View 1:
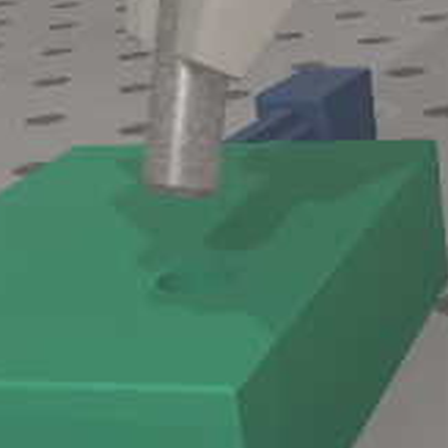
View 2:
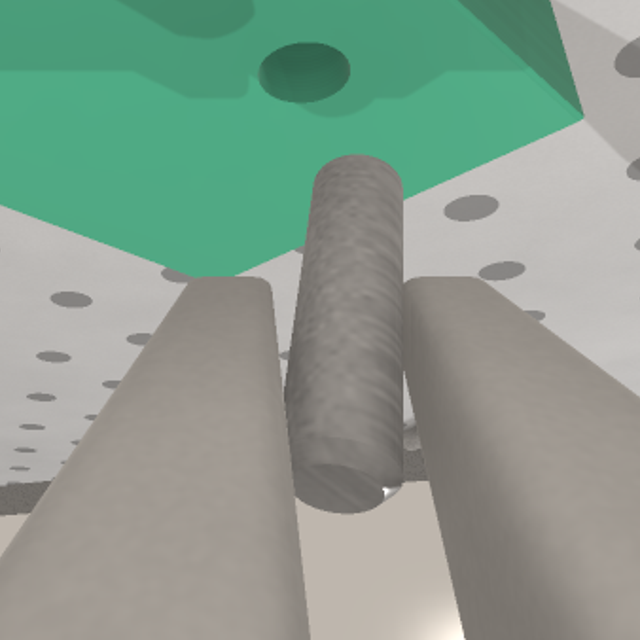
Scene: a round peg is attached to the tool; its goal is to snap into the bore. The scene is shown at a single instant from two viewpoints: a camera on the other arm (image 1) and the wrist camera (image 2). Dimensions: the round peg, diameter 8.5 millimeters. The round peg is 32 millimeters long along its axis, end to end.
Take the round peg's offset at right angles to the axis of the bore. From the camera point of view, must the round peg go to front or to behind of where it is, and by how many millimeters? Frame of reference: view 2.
To front, 3 mm
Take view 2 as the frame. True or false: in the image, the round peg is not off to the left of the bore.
True
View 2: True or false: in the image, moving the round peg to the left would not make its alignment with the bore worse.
True
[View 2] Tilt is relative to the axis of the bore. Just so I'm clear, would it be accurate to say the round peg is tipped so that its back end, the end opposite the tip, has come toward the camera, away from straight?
Yes
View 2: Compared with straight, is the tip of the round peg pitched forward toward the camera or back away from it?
The tip is pitched back away from the camera.
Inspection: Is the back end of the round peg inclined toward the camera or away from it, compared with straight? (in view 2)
The back end is inclined 20° toward the camera.
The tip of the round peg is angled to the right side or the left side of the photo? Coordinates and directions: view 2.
It is angled to the right side.
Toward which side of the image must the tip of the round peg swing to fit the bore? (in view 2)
Left
